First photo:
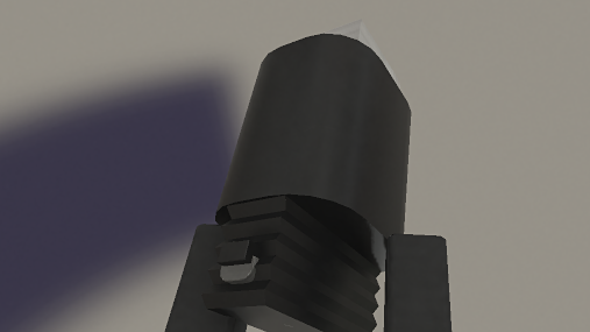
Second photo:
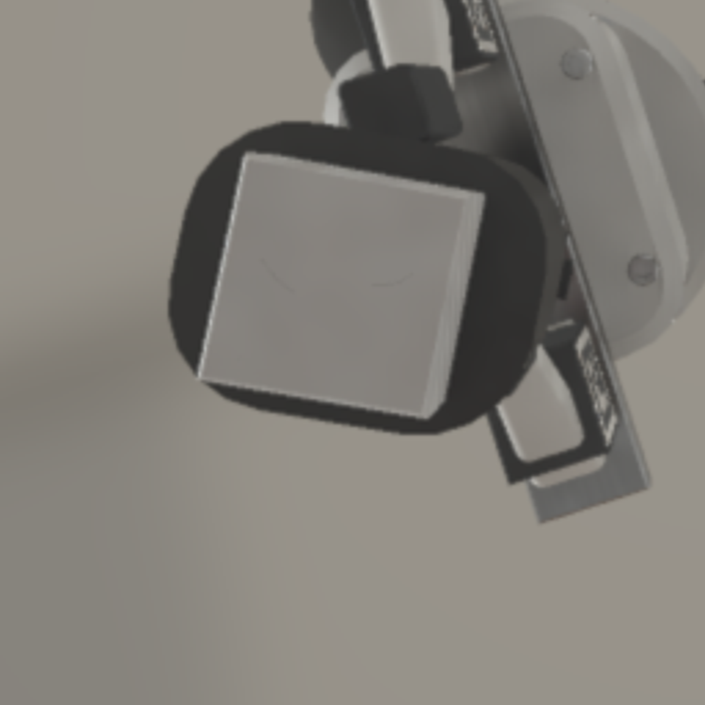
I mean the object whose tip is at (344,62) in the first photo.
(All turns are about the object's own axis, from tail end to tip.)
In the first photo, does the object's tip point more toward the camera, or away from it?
Away
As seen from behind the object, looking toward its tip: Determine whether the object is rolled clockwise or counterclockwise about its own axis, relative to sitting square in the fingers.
Counterclockwise
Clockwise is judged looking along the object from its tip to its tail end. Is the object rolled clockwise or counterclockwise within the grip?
Clockwise
